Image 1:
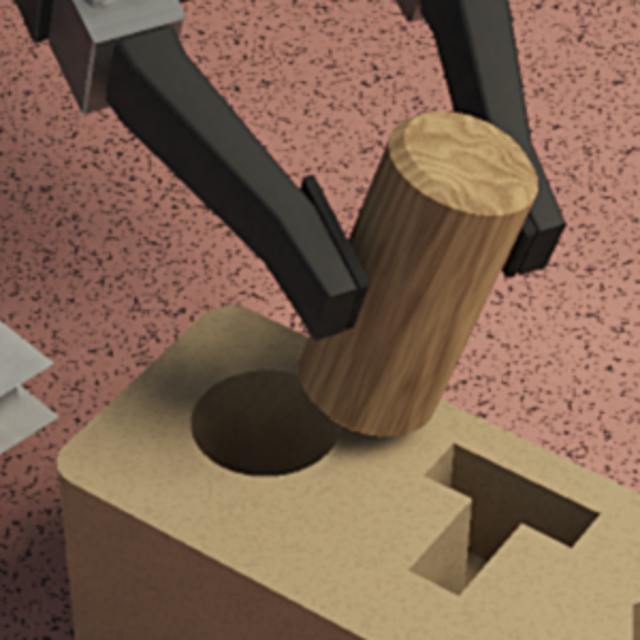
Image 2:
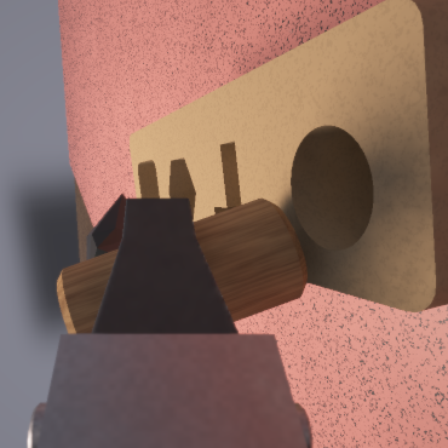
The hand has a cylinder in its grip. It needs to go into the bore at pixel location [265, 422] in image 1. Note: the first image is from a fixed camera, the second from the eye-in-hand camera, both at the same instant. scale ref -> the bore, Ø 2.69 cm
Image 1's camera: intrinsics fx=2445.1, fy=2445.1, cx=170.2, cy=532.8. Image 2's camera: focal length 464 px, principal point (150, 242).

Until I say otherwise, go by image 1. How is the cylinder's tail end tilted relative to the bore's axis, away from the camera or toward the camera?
away
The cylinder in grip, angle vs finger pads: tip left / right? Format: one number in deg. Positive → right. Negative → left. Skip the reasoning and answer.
-15
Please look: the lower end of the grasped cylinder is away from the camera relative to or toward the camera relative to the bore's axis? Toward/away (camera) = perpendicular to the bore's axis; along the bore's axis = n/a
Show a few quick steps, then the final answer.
Image 1: tip at (363, 392), bore at (265, 422)
Image 2: tip at (285, 245), bore at (327, 189)
Let g be the gap along the axis, d the offset away from image 1's camera, and s the offset to the right in image 1
s ≈ 17.3 mm
In image 1 it looks 5.1 mm out along the axis: 0.71 g + 0.71 d - 0.02 s = 5.1
In image 2 it looks 11.0 mm out along the axis: 0.8 g - 0.3 d + 0.53 s = 11.0
Solving: g = 3.8 mm, d = 3.9 mm
Final answer: away
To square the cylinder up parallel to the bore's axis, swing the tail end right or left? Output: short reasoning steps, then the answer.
Tip at (363, 392)
50 mm back along its center line: (459, 173)
If it were straight, that would be at (370, 172)
The difference has a component of 89.4 px right
At about 6.17 px/mm, that's 89.4 / 6.17 = 14.5 mm
Its tail end leans asin(14.5 / 50) = 17° that way, so its tip points left
Final answer: left
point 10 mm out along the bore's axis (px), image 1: (265, 382)
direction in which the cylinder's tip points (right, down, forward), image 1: [-0.26, 0.68, 0.69]
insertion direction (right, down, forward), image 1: [0.04, 0.67, 0.74]
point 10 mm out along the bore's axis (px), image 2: (286, 195)
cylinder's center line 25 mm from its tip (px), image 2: (188, 280)
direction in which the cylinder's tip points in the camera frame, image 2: [0.94, -0.34, 0.03]
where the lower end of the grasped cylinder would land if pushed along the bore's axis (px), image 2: (298, 242)
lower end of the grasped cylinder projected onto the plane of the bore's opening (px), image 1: (363, 408)
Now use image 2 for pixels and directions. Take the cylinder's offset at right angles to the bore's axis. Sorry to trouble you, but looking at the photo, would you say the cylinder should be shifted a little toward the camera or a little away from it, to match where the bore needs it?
toward
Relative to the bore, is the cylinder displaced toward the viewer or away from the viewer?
Away from the viewer
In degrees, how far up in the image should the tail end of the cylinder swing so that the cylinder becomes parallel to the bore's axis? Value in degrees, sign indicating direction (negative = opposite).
10
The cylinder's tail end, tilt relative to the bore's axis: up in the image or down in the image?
down
